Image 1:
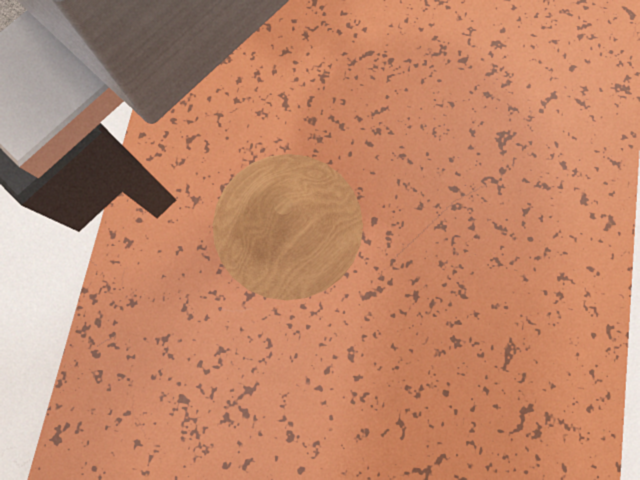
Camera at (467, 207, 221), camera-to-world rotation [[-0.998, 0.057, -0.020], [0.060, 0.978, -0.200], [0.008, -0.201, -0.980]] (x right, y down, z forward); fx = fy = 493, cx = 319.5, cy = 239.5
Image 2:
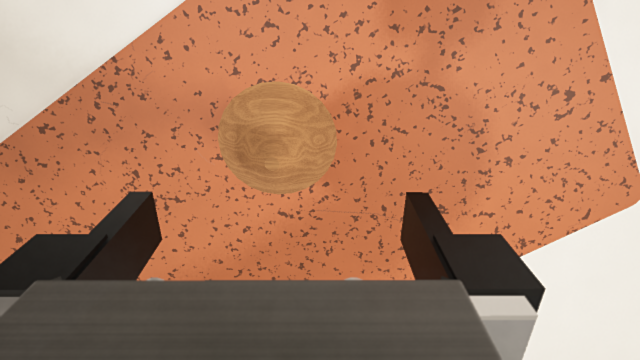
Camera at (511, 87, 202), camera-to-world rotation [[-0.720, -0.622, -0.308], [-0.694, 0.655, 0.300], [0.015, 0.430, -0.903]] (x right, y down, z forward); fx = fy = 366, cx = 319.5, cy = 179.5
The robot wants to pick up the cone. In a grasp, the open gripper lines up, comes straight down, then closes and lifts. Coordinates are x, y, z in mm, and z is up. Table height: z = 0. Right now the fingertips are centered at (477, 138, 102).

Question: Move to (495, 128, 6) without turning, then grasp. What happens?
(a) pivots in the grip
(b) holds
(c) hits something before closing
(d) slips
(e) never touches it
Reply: d

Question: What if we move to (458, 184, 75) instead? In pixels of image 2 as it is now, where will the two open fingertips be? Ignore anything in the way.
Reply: (160, 275) and (337, 275)

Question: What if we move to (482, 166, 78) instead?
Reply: (130, 221) and (326, 221)

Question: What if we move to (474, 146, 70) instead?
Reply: (185, 191) and (375, 191)
